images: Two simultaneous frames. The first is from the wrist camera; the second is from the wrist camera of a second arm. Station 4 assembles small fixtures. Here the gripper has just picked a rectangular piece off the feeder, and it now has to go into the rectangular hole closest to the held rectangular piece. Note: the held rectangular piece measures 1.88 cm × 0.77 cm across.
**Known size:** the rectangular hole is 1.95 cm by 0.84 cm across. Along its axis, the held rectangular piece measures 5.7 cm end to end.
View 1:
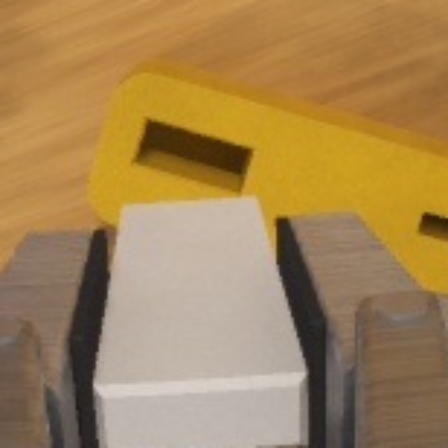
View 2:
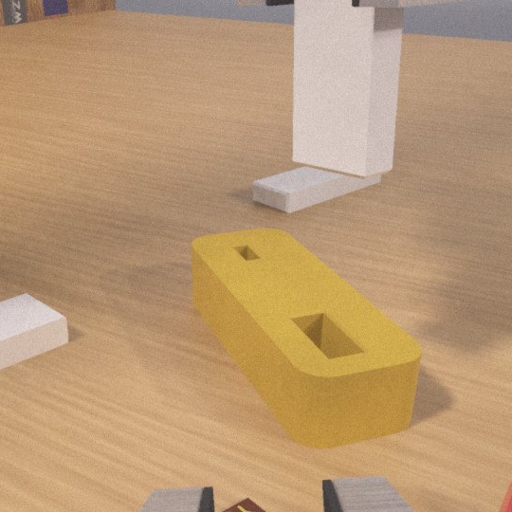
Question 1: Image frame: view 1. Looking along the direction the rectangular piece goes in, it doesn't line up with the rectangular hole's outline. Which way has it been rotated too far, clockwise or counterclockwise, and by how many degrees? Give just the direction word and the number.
counterclockwise 20
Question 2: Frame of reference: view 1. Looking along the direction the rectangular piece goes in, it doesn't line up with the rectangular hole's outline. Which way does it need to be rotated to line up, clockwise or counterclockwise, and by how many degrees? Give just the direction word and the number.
clockwise 20
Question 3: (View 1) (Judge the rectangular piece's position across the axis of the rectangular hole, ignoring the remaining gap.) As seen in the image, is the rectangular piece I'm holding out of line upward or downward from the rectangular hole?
downward
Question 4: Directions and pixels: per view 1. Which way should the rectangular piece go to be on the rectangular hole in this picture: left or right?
left
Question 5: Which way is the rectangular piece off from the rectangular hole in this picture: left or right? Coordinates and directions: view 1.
right
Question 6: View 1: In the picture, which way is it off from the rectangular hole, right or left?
right
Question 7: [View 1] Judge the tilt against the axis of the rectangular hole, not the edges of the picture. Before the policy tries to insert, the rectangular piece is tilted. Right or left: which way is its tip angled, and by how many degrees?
Left, 4 degrees
